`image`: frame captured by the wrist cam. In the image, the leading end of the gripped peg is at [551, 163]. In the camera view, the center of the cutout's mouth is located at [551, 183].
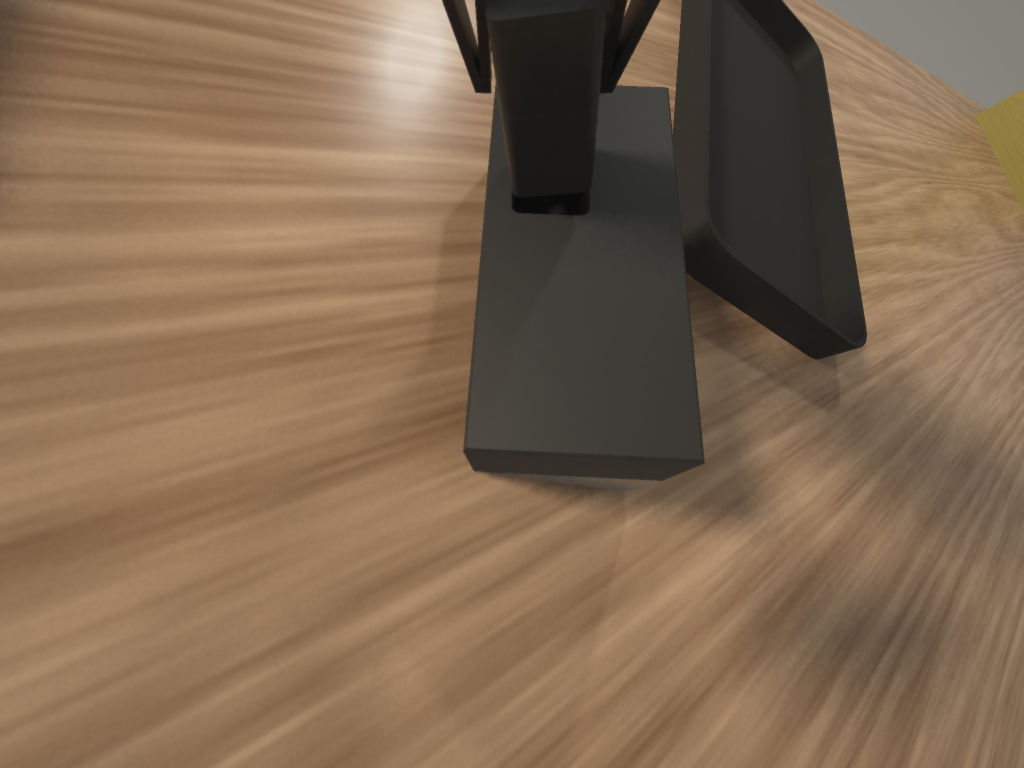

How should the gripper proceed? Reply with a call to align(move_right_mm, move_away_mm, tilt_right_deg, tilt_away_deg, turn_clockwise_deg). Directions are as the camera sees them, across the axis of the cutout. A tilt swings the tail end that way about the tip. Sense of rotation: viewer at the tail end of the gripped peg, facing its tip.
align(0.5, -2.1, 6, 3, 3)
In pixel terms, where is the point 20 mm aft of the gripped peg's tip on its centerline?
[548, 78]
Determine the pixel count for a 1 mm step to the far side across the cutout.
3.4
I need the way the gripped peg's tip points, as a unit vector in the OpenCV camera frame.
[0.11, 0.30, 0.95]
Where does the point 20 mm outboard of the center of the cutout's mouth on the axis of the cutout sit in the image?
[559, 102]
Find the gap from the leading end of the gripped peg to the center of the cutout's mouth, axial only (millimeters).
3.7
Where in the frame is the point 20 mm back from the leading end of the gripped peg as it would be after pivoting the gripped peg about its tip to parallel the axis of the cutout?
[560, 75]
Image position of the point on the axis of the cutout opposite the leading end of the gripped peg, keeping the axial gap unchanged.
[552, 170]
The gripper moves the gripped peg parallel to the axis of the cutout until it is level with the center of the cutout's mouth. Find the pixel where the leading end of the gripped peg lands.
[549, 175]
